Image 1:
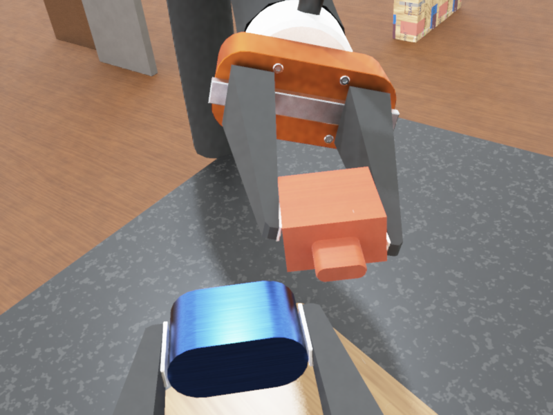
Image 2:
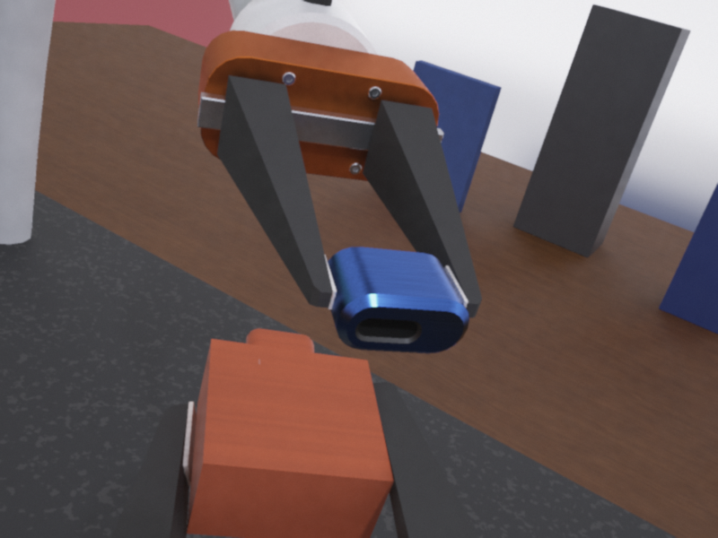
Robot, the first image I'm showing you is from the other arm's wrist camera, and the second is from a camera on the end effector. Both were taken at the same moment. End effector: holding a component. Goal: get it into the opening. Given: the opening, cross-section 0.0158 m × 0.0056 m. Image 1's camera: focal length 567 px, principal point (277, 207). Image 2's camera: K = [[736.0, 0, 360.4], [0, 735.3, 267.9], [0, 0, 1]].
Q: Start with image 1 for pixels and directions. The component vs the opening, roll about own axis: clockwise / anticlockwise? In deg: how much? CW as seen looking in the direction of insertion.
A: 2 degrees clockwise

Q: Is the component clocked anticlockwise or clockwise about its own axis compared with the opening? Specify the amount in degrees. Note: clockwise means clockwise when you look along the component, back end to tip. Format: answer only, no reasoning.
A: 2 degrees clockwise

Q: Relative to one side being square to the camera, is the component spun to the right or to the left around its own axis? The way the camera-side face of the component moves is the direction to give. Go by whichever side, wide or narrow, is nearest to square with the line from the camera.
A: right

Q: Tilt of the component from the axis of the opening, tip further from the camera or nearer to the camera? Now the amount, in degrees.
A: 0 degrees

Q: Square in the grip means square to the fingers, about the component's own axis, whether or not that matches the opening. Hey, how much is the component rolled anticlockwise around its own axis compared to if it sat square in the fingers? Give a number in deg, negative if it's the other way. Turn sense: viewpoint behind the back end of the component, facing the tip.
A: -17

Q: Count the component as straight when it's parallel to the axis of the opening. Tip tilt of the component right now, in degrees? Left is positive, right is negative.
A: +5°

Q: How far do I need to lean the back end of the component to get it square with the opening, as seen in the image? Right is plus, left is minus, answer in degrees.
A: -5°

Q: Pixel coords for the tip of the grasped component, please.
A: (341, 273)

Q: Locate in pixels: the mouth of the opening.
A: (249, 304)

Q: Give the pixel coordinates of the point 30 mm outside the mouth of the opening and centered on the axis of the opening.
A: (241, 244)

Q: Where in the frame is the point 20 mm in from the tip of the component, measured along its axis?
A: (333, 235)

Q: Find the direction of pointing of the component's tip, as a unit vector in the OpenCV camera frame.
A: [0.04, 0.53, -0.85]

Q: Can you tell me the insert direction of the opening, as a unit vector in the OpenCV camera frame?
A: [0.12, 0.51, -0.85]

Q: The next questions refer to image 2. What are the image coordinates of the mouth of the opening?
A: (388, 331)

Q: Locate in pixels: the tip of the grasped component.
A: (279, 340)

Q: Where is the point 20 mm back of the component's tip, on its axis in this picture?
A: (283, 399)

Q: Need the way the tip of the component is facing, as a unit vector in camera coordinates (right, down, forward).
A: [-0.13, -0.53, 0.84]

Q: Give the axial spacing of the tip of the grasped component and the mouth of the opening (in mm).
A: 7.3

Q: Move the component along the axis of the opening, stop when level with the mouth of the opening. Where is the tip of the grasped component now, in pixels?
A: (276, 321)

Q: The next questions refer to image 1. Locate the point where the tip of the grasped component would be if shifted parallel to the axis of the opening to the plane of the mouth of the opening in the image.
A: (347, 288)
